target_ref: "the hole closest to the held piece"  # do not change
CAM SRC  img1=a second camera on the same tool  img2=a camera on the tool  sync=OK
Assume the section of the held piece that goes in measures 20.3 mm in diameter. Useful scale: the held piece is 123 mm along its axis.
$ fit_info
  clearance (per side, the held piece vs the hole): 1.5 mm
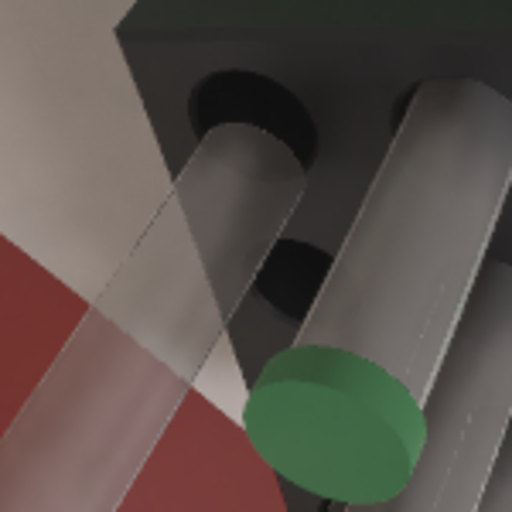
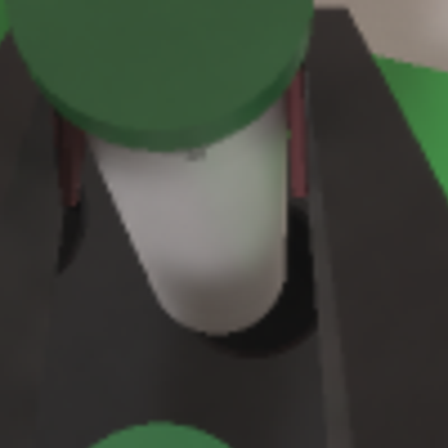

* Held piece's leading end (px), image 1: (254, 164)
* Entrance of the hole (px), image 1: (252, 127)
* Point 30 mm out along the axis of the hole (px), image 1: (186, 234)
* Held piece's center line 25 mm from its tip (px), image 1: (197, 256)
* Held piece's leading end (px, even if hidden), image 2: (217, 268)
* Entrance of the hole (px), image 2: (252, 276)
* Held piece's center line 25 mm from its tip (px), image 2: (210, 234)
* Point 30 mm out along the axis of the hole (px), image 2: (251, 244)
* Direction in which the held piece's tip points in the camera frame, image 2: [0.08, 0.22, 0.97]
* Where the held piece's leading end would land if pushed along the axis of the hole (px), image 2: (218, 271)
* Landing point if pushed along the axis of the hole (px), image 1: (263, 150)

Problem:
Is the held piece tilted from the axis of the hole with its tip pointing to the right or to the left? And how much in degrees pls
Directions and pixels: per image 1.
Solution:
1° right

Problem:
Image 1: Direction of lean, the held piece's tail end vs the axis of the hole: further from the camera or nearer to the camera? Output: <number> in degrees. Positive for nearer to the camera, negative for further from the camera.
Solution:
-2

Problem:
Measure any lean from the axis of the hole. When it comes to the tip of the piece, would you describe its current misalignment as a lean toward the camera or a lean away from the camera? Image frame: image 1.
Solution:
Toward

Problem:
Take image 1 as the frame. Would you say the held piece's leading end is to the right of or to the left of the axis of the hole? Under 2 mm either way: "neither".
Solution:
Right

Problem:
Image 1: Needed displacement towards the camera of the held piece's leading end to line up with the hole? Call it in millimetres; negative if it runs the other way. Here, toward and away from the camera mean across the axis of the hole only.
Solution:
3.7
